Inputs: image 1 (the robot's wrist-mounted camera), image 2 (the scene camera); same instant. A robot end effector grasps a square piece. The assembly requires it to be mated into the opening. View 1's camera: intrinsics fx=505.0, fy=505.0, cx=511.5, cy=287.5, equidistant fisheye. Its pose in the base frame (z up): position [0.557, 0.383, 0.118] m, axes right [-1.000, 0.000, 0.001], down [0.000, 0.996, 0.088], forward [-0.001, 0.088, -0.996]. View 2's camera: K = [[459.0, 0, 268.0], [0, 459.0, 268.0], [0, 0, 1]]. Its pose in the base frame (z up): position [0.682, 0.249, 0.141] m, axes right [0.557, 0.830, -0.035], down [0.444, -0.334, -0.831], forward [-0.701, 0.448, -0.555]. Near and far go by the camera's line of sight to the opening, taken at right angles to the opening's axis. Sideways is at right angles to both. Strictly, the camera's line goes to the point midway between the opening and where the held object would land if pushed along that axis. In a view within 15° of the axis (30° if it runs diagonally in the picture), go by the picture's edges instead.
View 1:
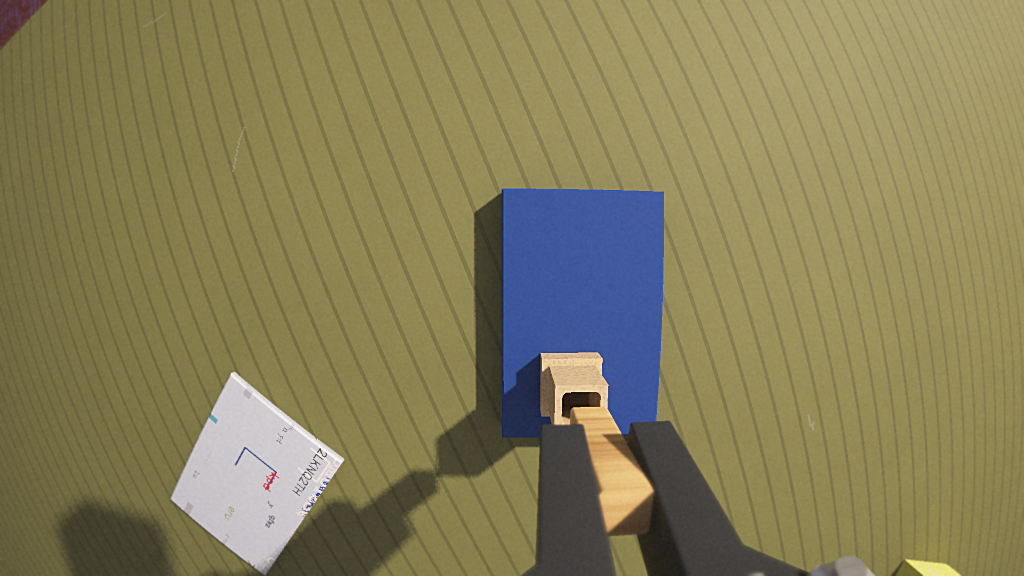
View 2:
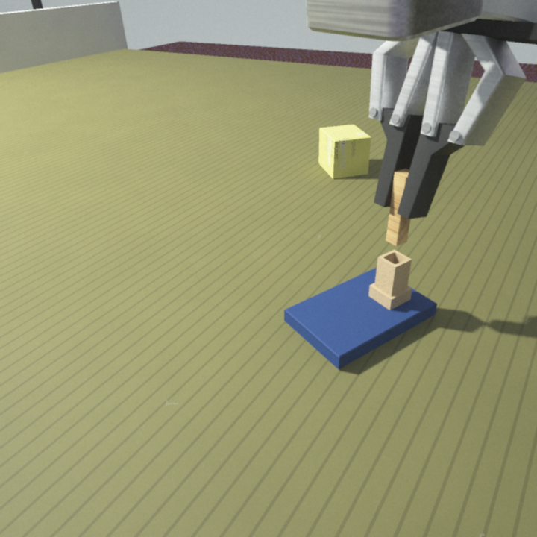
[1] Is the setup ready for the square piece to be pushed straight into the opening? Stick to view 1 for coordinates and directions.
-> Yes. It's lined up and straight, so push it straight in.
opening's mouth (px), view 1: x=581, y=410
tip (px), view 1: x=588, y=424
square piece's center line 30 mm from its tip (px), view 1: x=614, y=486
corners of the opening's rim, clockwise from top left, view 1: x=562, y=392, x=601, y=391, x=599, y=428, x=561, y=428
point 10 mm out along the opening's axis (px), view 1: x=587, y=424
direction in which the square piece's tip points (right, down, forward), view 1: [0.00, -0.10, 1.00]
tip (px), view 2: x=396, y=240
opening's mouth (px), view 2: x=394, y=258
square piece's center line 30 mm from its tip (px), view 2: x=403, y=189
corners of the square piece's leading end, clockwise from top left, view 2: x=385, y=240, x=396, y=235, x=407, y=241, x=396, y=246
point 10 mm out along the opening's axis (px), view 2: x=397, y=242
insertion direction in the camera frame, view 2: [0.04, 0.83, 0.55]
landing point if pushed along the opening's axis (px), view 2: x=394, y=258
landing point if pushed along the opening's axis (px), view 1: x=581, y=408
